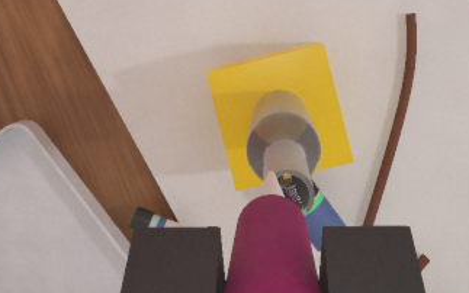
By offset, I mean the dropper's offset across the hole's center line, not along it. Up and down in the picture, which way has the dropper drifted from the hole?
Up
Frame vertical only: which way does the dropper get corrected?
Toward the bottom
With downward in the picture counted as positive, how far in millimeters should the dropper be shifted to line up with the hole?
+12.7 mm
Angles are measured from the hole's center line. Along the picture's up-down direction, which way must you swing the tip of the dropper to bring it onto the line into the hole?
Upward
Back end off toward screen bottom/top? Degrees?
Toward screen top, 2.3°
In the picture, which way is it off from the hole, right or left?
left
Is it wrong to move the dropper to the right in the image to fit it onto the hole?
No
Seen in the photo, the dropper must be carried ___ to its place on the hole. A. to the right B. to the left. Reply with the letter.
A
